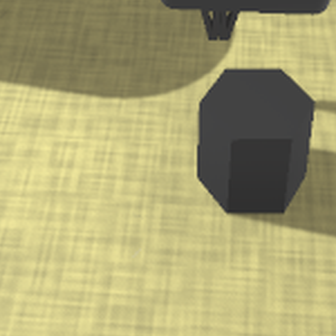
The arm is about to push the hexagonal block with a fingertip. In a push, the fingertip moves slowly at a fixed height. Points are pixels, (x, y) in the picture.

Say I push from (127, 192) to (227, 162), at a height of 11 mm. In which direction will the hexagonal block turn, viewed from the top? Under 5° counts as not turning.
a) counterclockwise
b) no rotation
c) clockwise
b

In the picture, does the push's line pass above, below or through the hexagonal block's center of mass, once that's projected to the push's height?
Through it

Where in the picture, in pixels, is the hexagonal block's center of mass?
(254, 140)
